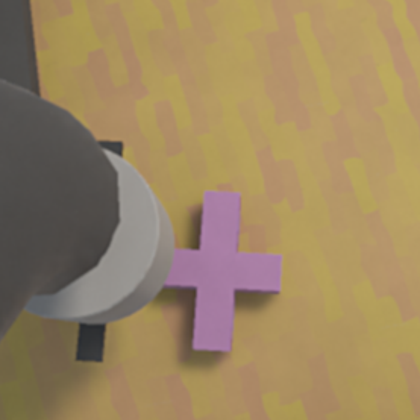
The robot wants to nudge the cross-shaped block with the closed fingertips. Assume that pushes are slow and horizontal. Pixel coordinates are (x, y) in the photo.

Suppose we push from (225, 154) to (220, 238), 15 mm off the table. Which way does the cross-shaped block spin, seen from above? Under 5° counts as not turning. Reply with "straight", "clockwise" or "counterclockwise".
straight
